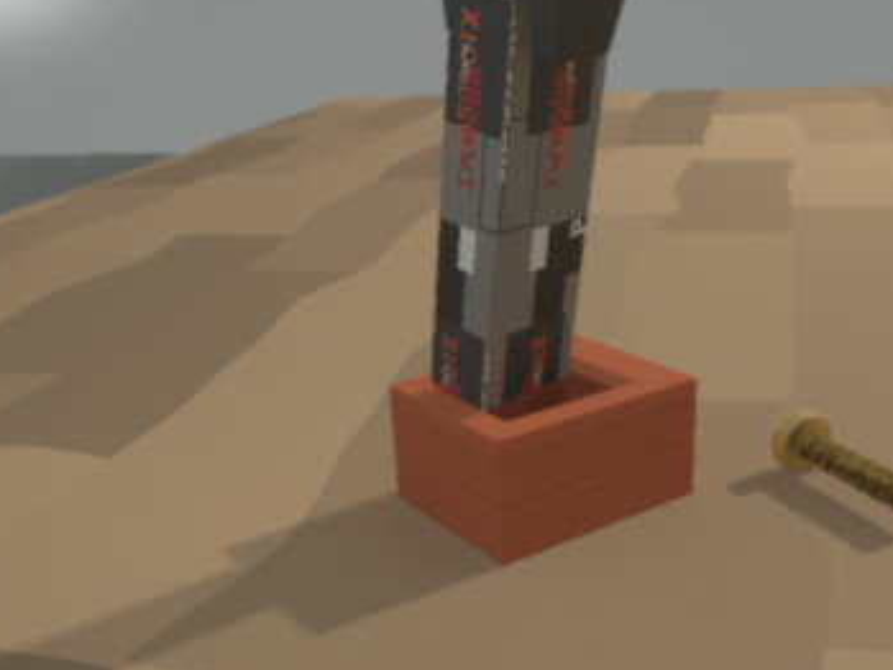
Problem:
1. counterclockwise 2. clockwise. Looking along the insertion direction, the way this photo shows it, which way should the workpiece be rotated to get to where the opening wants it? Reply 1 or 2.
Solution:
2

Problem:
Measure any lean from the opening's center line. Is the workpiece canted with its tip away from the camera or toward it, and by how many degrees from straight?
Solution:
Tip away from the camera, 7.8°

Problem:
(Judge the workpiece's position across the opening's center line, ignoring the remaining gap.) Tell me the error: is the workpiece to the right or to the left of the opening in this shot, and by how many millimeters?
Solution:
To the left, 7 millimeters

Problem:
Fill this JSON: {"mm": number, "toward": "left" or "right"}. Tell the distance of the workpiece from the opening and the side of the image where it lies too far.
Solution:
{"mm": 7, "toward": "left"}

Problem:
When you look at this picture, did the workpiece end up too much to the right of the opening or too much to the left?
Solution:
left

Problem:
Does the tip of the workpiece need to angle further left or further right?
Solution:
Further right

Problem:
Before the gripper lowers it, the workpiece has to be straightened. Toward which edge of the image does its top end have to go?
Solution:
Left

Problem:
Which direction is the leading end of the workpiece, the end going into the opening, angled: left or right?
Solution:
left
